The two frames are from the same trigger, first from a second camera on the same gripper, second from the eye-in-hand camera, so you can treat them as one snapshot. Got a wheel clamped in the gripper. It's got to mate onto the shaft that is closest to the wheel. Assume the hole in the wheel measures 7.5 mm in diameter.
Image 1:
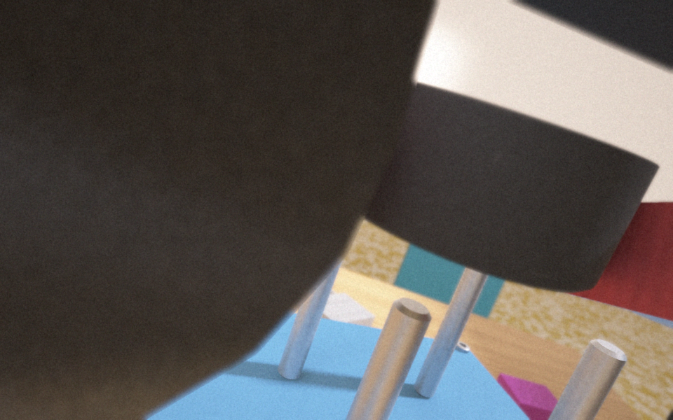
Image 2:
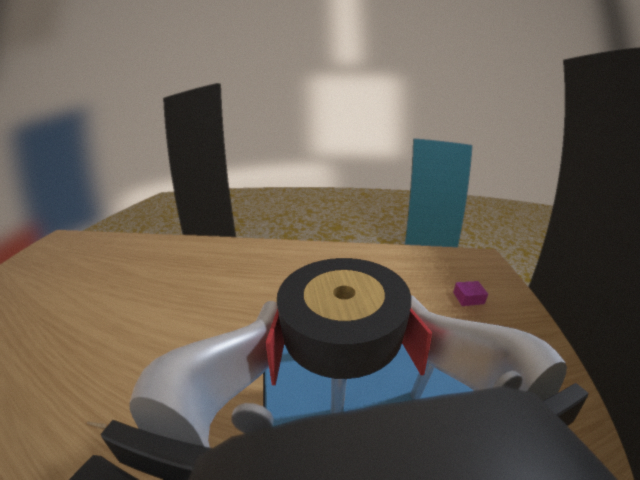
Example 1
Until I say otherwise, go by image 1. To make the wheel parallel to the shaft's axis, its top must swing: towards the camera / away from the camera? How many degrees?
2° away
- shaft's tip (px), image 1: (414, 305)
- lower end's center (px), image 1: (450, 223)
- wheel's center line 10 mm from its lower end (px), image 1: (474, 166)
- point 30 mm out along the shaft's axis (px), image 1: (484, 137)
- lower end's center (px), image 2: (343, 330)
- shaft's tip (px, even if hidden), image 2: (340, 358)
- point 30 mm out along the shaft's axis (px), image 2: (342, 301)
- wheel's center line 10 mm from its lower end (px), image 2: (343, 310)
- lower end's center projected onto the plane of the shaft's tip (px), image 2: (341, 356)
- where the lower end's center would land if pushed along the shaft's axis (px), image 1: (416, 303)

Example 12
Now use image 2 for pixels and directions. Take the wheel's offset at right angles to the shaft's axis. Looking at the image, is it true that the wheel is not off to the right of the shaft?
No
